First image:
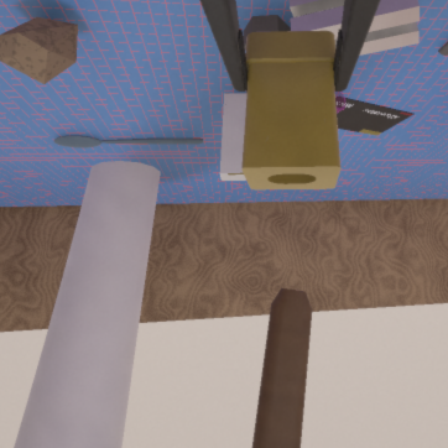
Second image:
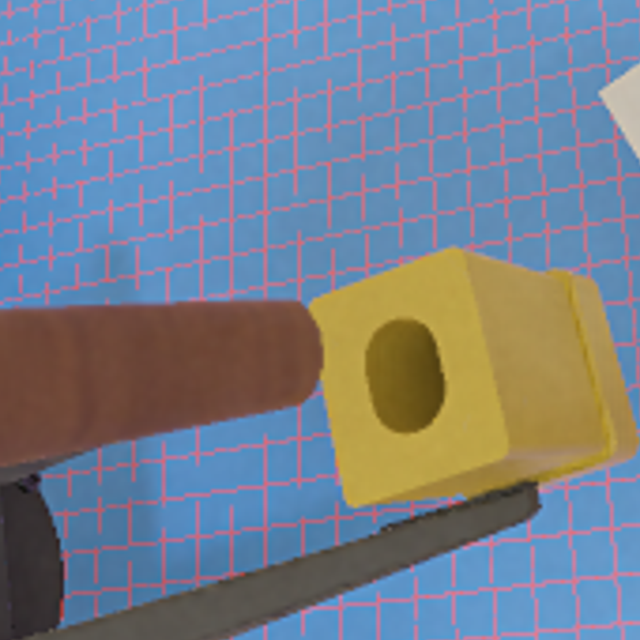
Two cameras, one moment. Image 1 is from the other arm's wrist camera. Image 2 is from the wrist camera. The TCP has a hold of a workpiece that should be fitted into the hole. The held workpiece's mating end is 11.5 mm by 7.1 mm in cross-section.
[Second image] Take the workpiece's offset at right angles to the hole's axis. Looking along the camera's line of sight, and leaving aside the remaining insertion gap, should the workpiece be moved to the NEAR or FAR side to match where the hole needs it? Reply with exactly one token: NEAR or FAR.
FAR
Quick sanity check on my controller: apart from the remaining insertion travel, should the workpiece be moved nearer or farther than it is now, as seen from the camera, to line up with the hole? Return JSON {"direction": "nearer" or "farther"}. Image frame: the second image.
{"direction": "farther"}
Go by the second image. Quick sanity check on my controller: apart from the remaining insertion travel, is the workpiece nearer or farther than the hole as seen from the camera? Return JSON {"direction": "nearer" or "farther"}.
{"direction": "nearer"}
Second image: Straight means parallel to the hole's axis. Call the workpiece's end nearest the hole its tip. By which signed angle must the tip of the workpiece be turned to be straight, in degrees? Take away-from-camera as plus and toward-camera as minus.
-5°
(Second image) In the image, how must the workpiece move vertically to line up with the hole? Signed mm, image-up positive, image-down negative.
-2 mm
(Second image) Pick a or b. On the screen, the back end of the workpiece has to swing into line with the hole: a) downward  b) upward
b
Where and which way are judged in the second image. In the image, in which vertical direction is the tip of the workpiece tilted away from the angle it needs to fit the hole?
Up
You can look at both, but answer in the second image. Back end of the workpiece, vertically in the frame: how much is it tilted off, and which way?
6°, down
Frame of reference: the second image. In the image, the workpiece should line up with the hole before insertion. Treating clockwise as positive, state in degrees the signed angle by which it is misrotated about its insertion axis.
+11°
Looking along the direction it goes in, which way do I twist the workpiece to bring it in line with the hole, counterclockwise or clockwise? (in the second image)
Twist it 11° counterclockwise.
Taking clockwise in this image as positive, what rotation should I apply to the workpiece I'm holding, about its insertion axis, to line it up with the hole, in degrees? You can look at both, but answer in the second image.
-11°
